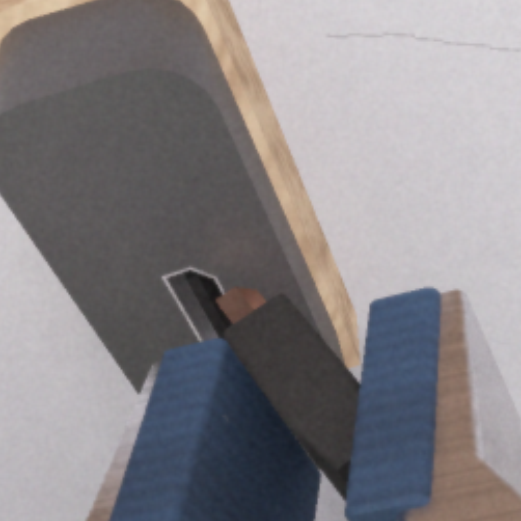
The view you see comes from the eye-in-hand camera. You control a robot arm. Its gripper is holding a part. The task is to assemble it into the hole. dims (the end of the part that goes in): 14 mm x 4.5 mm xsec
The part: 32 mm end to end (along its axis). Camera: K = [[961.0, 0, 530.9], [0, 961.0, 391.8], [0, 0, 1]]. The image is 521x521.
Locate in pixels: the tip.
(259, 327)
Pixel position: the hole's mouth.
(211, 316)
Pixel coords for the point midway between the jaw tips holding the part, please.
(343, 395)
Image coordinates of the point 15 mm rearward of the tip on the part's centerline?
(314, 397)
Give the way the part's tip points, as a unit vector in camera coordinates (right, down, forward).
[-0.57, -0.55, 0.60]
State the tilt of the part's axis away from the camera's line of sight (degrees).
39.5
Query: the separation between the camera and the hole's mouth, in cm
12.0 cm
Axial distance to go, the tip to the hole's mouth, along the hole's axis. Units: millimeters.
2.0 mm
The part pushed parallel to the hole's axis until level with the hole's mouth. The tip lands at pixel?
(257, 316)
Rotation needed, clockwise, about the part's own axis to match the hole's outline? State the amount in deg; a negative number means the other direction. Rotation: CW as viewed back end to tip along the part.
6.2
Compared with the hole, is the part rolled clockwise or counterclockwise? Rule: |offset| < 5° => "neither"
Counterclockwise
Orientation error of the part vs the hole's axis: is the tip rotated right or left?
Left
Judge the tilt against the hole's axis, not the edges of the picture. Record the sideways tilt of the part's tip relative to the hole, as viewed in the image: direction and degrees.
Left, 16.8°
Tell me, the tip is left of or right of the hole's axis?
Right
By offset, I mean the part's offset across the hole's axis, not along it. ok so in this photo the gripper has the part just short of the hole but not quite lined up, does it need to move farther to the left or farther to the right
farther to the left
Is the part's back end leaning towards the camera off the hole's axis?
Yes
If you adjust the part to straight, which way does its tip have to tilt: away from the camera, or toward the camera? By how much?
Toward the camera, 3.4 degrees
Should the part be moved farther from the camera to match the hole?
No
